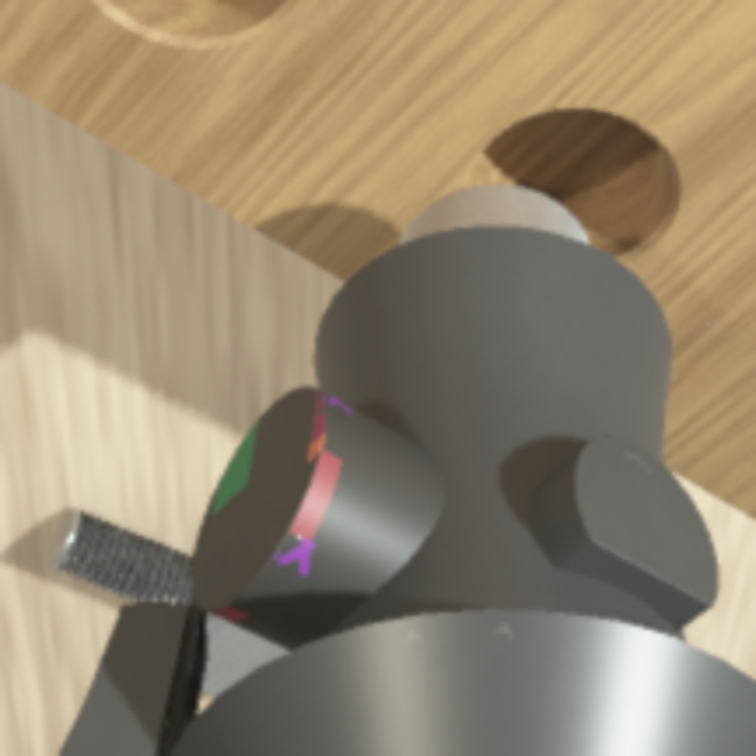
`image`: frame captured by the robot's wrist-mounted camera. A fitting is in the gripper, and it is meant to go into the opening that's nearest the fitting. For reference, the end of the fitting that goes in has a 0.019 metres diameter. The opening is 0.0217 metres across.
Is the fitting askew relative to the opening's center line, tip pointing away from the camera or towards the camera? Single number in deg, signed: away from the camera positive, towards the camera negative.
0

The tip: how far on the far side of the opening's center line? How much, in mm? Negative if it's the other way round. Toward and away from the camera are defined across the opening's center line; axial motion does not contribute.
-4

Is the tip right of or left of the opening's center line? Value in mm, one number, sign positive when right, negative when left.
-8

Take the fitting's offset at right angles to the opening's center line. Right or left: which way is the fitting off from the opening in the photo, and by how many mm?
Left, 8 mm

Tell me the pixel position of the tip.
[493, 256]

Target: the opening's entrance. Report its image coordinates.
[571, 195]

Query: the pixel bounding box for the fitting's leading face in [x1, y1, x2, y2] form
[401, 184, 585, 323]

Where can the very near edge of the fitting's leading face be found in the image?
[489, 184]

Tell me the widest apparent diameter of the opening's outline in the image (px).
203 px

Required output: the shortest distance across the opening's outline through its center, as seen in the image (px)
157 px

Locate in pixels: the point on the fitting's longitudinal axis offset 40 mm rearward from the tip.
[493, 635]

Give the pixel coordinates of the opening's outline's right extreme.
[673, 191]

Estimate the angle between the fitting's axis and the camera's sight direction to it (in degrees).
43 degrees

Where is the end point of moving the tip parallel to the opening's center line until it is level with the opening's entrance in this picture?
[493, 172]

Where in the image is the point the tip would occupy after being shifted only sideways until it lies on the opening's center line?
[577, 280]

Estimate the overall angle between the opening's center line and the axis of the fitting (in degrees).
0 degrees
